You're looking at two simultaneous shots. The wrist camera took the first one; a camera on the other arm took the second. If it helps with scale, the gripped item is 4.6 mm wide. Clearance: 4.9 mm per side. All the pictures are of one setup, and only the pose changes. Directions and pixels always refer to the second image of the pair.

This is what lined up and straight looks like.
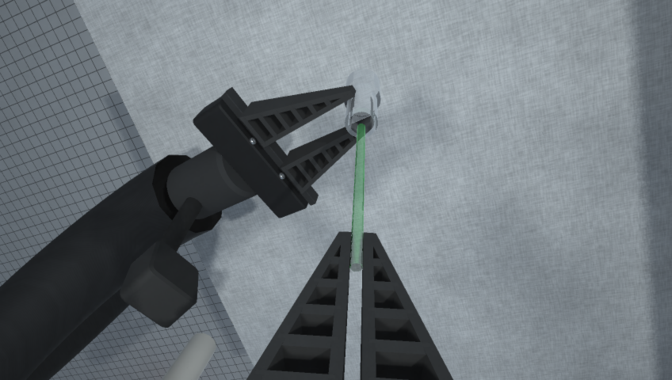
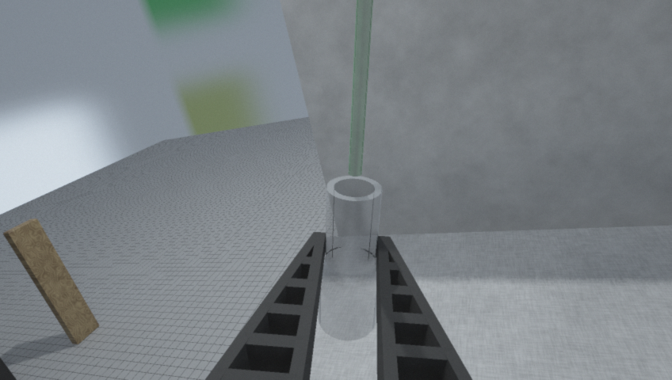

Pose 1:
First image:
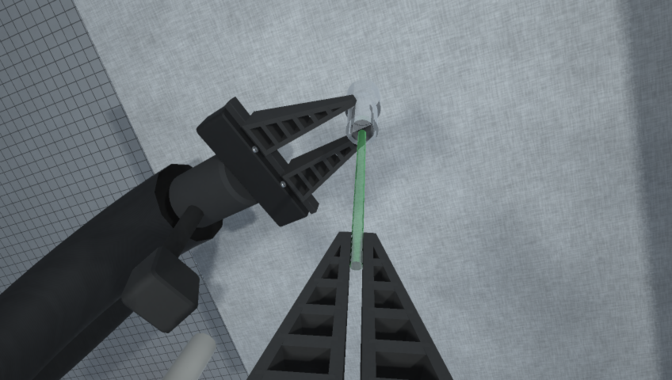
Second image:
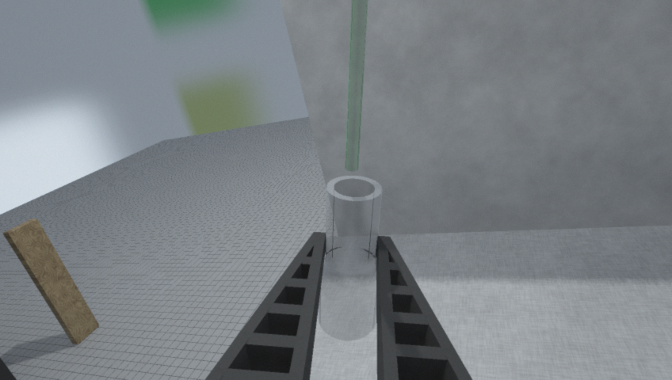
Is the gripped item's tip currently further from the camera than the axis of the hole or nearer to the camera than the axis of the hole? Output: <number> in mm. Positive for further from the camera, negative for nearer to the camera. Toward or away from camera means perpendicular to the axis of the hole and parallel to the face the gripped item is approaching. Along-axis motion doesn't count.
0.9
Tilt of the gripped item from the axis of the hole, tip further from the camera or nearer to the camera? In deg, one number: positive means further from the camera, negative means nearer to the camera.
0

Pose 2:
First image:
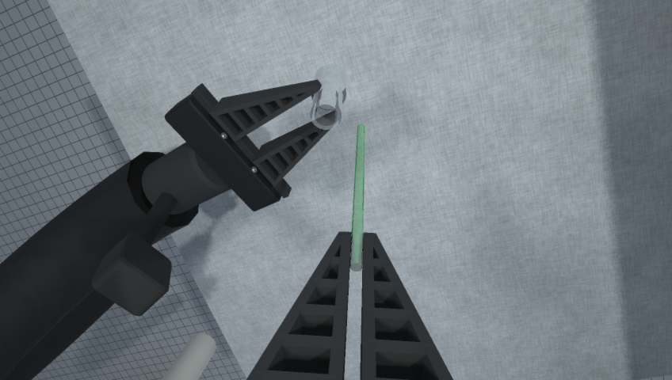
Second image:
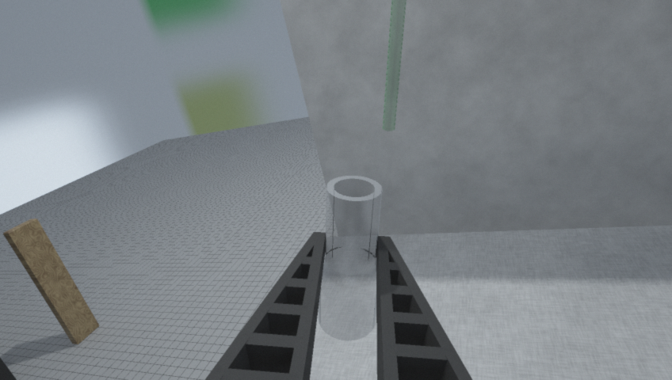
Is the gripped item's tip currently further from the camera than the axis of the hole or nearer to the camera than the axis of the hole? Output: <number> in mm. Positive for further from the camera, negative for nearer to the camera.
18.8
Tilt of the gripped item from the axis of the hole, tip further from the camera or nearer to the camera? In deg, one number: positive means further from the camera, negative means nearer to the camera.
2

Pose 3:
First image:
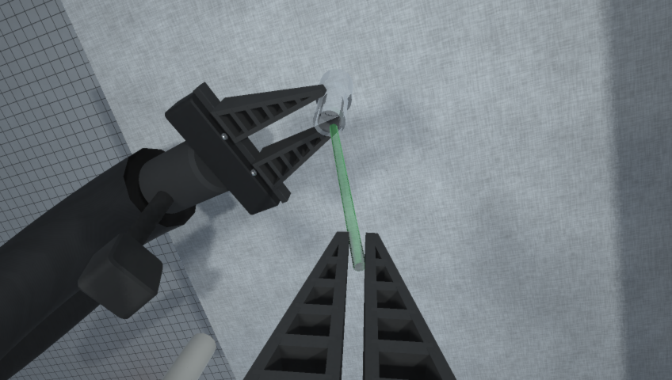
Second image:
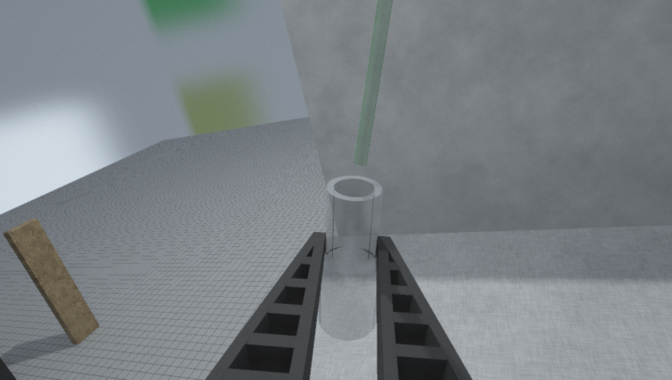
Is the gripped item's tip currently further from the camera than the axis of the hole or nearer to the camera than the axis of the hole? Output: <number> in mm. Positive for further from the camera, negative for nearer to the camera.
2.6
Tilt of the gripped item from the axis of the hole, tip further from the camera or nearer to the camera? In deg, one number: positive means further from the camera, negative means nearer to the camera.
-8

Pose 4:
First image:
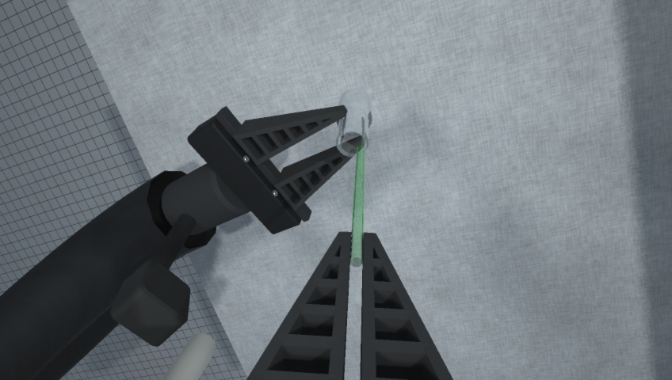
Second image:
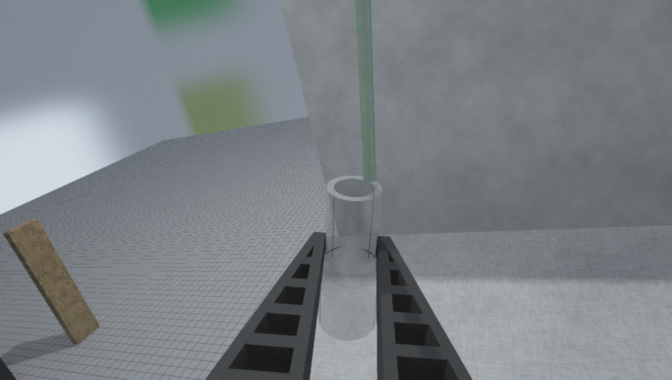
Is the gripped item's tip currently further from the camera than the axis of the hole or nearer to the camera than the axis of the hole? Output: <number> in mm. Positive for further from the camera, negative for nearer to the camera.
3.0
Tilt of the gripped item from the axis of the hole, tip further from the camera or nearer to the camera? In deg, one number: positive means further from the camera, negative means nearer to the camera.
-4

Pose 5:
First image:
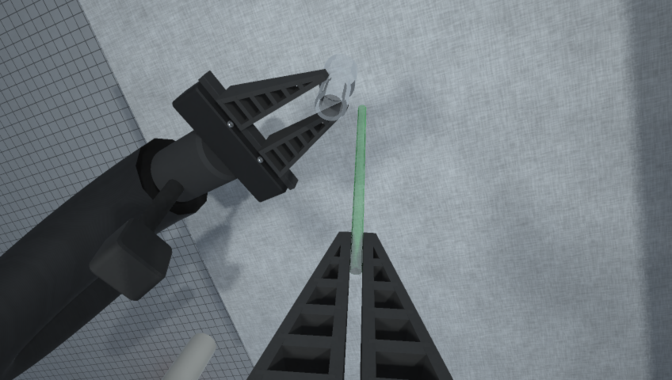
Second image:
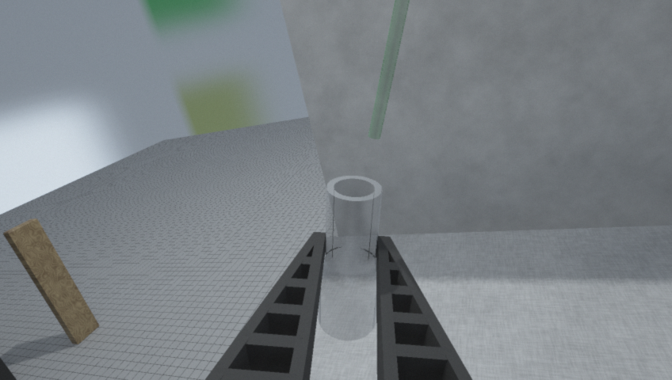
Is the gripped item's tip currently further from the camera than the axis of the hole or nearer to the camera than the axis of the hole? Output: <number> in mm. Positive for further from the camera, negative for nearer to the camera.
18.9
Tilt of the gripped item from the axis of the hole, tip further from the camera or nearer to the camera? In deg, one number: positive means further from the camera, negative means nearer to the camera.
2
